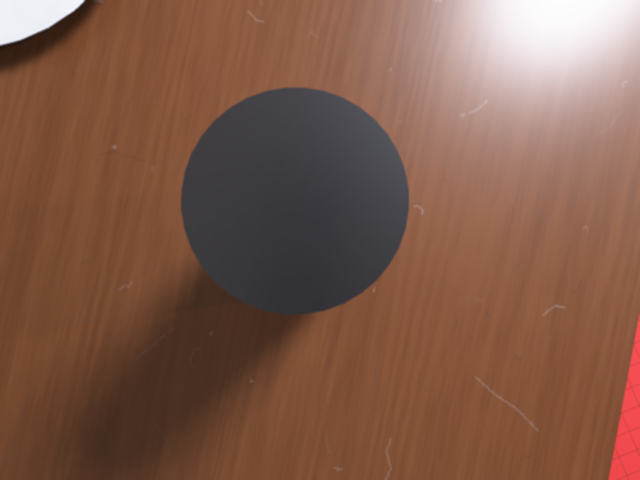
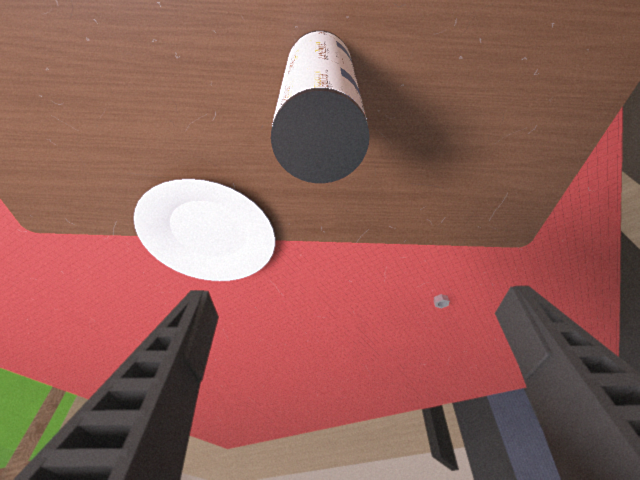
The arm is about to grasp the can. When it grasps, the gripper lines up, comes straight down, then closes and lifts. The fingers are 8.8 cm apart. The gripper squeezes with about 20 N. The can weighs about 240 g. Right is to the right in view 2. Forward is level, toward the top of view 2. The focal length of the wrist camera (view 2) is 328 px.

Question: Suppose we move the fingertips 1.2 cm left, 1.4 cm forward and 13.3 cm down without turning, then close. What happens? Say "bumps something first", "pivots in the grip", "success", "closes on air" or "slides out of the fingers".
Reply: success

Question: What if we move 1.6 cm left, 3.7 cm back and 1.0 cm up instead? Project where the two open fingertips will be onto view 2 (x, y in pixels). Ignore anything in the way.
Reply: (186, 386) and (428, 384)

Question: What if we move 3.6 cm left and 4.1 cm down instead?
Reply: (148, 219) and (369, 215)

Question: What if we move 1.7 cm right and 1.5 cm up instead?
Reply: (263, 348) and (586, 344)

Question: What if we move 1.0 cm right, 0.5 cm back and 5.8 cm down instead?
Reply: (269, 203) and (466, 200)

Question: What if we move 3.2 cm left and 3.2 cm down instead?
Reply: (149, 234) and (382, 230)

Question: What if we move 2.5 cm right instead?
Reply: (296, 303) and (583, 299)

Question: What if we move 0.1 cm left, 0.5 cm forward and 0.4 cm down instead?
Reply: (210, 284) and (499, 280)
